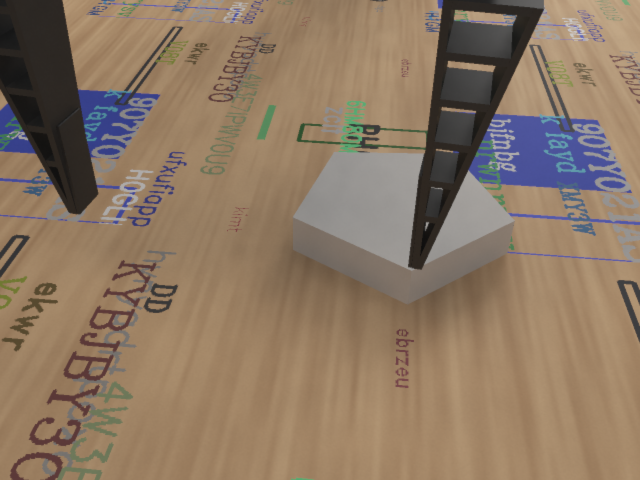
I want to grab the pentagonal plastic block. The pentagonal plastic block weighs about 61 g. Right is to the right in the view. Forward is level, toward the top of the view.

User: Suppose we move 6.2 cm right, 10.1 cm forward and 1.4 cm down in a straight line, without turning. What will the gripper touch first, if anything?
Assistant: Nothing
